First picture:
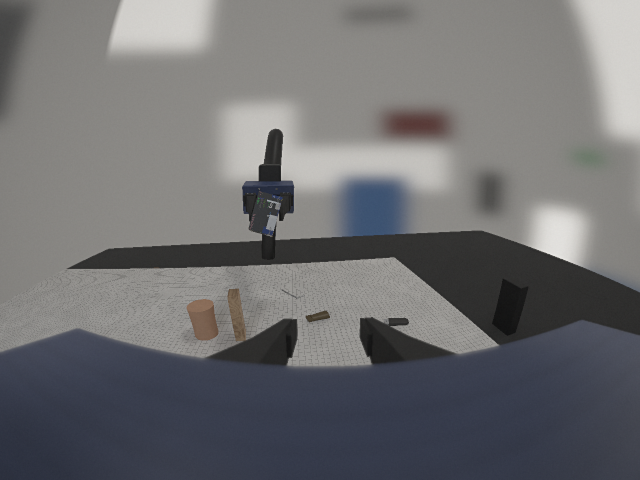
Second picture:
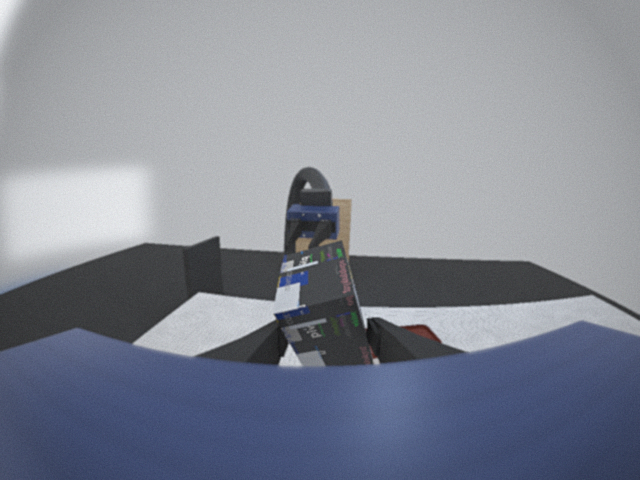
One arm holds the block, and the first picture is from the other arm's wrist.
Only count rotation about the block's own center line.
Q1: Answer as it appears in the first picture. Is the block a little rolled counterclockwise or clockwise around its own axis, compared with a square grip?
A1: clockwise
